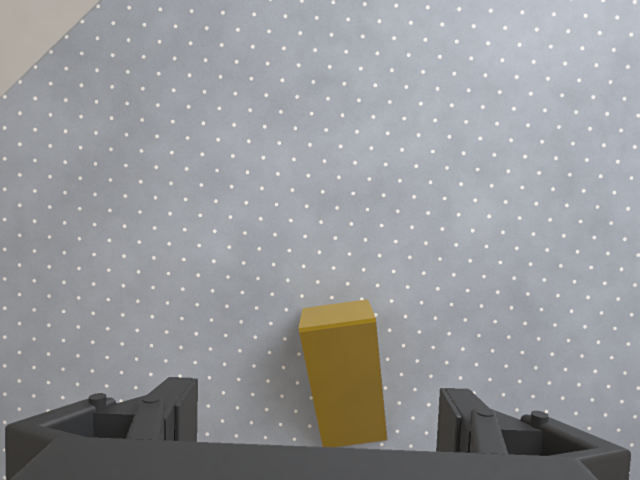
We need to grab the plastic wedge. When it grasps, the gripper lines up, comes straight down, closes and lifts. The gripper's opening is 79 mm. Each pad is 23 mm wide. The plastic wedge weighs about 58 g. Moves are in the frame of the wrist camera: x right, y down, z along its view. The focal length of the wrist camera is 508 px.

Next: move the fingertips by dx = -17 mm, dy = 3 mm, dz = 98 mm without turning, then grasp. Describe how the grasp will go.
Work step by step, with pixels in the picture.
Open fingertips: (210, 353) and (361, 359)
Their height above the table: 12 mm
Way in: a finger hits the plastic wedge at (366, 352).
Answer: A finger hits the plastic wedge on the way in.

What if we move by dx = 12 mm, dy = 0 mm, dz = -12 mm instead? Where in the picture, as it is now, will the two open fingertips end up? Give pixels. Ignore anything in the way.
(227, 424) and (485, 434)

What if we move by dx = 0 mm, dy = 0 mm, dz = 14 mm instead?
(207, 398) and (428, 407)

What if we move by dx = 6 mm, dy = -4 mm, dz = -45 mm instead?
(176, 457) and (504, 471)

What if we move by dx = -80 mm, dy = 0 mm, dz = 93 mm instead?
(85, 350) and (239, 356)

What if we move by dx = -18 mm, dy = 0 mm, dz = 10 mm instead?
(153, 401) and (379, 410)

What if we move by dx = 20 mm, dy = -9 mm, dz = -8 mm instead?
(255, 389) and (507, 399)

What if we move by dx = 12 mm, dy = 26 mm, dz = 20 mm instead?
(244, 462) and (458, 471)
